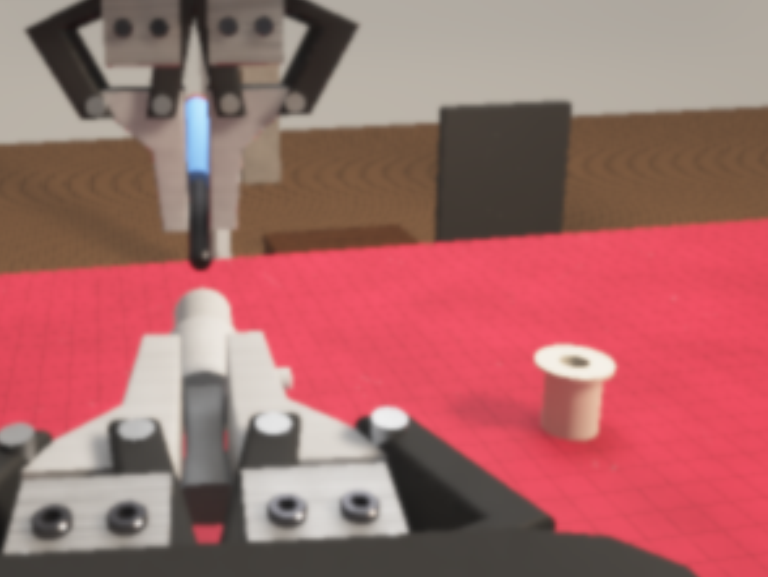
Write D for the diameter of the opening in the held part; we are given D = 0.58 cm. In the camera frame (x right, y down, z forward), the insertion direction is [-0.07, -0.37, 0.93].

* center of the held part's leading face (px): [202, 313]
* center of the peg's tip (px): [200, 263]
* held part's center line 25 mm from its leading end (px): [203, 380]
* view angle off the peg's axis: 25°
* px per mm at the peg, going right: 4.3
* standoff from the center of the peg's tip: 27.7 mm
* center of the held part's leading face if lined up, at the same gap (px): [202, 320]
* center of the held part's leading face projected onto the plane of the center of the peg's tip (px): [200, 257]
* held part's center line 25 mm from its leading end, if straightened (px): [203, 380]
